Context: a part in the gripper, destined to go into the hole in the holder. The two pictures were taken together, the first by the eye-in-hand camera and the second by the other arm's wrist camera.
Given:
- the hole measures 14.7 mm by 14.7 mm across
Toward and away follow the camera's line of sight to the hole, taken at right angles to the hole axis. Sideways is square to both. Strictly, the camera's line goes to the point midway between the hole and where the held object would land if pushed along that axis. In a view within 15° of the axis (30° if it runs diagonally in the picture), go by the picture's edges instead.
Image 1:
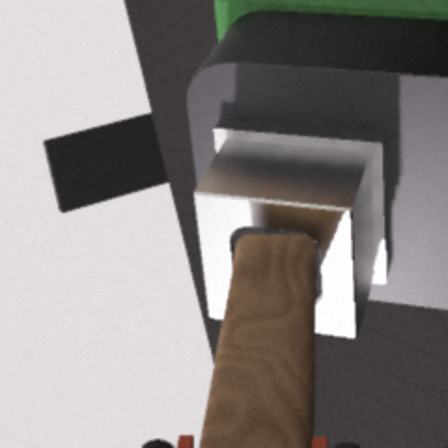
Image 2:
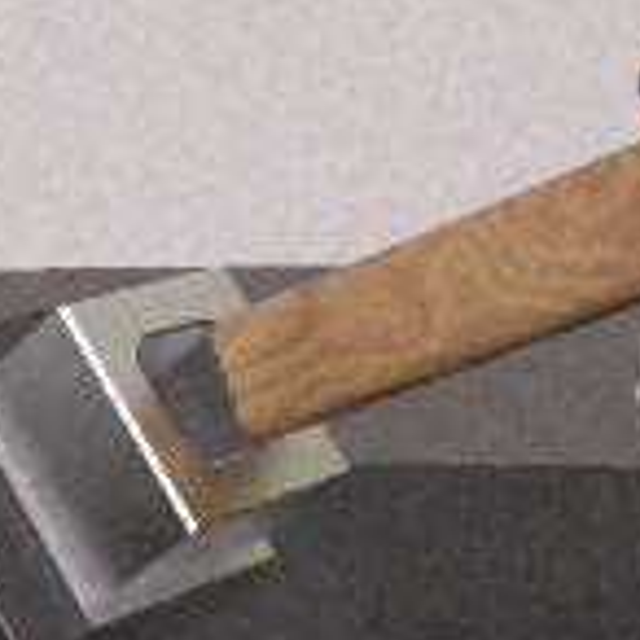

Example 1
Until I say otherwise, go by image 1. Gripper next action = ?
Swing the part's tail end 9° left and 14° to the far side, pivoting on its tip. Roll it 2° counterclockwise, as seen from its tail end. Move the part 3.1 mm to the far side. Then slide it straight in.
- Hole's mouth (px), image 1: [276, 267]
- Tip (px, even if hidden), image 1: [276, 267]
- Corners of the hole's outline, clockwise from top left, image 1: [230, 226], [316, 236], [321, 307], [237, 296]
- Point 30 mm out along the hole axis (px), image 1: [216, 411]
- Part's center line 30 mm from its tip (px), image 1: [264, 391]
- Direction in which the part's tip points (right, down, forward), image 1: [0.02, -0.25, 0.97]
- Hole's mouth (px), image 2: [210, 390]
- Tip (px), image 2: [254, 378]
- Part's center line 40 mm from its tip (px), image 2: [618, 233]
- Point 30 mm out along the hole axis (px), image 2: [409, 226]
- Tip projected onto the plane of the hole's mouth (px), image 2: [234, 395]
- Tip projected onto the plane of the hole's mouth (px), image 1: [282, 254]
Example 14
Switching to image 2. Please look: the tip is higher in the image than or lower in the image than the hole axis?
Lower
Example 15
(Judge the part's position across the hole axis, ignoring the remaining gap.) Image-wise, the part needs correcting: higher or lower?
Higher
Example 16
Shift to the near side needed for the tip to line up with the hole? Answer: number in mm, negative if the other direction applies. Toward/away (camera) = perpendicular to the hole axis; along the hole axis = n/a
2.5
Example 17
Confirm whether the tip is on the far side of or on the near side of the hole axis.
Far side
